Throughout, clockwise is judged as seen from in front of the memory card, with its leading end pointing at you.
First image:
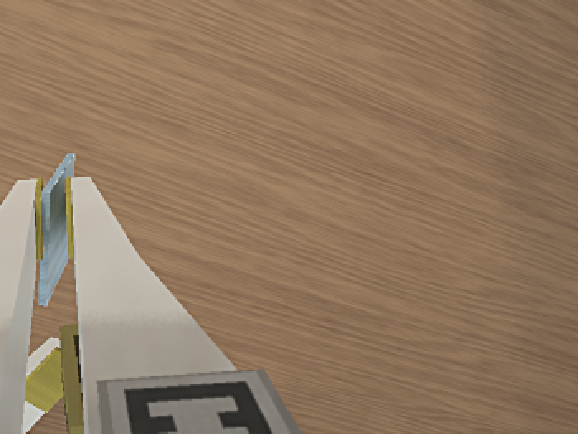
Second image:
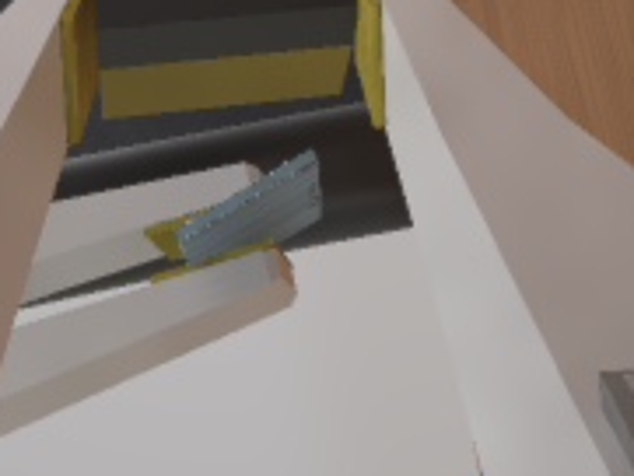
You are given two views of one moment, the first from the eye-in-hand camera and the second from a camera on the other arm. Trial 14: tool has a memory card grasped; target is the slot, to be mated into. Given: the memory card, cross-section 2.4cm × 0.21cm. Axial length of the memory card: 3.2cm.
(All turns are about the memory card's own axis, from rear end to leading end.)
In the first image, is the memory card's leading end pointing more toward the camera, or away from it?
Away
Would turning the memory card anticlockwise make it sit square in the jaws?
No
